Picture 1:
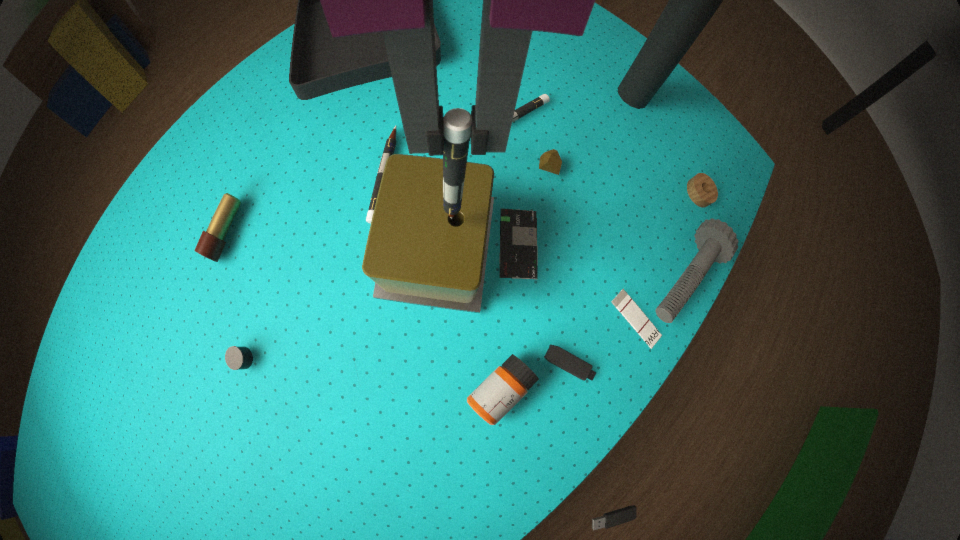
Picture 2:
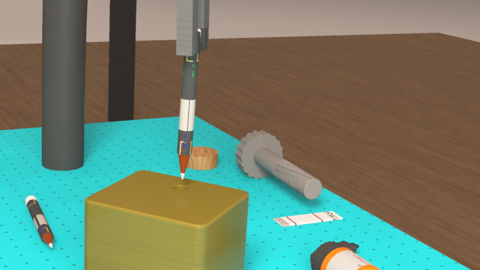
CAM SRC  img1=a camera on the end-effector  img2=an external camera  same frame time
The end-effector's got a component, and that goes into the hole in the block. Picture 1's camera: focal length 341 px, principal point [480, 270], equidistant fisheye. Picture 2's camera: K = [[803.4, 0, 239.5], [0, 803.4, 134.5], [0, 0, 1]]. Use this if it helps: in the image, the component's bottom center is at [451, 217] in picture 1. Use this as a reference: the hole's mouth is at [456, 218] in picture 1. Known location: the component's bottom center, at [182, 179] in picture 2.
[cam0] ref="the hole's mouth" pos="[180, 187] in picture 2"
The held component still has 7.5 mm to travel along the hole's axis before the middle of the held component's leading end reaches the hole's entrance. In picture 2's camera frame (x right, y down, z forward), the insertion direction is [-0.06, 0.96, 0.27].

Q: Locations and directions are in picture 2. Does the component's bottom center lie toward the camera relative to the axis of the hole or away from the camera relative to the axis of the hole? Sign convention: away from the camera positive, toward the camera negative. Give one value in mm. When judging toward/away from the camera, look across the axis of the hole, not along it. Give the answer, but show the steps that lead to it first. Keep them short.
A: Picture 2: bottom at [182, 179], hole at [180, 187]
Picture 1: bottom at [451, 217], hole at [456, 218]
Let g be the gap along the axis, d the offset away from picture 2's camera, and s the offset to the right in picture 2
s ≈ 1.0 mm
In picture 2 it looks 5.9 mm out along the axis: 0.94 g + 0.34 d = 5.9
In picture 1 it looks -2.9 mm across the axis (right is positive): 0.94 d + 0.35 s = -2.9
Solving: g = 7.5 mm, d = -3.5 mm
So: -3.5
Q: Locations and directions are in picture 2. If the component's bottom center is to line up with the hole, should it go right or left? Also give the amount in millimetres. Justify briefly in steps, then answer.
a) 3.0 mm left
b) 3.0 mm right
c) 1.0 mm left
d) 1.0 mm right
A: Bottom at [182, 179], hole at [180, 187]
Gap along the axis ≈ 7.5 mm
Pushed straight in, it lands at [181, 189]
Its miss has a component of 1.5 px right
Scale that way ≈ 1.45 px/mm
Offset = 1.5 / 1.45 = 1.0 mm
So: c
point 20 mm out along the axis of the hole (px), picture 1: [456, 206]
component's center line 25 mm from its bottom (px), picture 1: [452, 202]
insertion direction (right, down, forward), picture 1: [-0.08, 0.21, 0.97]
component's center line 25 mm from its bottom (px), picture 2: [184, 144]
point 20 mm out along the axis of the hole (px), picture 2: [181, 160]
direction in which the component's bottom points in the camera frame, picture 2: [-0.09, 0.96, 0.26]
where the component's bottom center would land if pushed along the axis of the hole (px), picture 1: [451, 221]
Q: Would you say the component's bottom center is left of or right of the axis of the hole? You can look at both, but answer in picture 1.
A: left
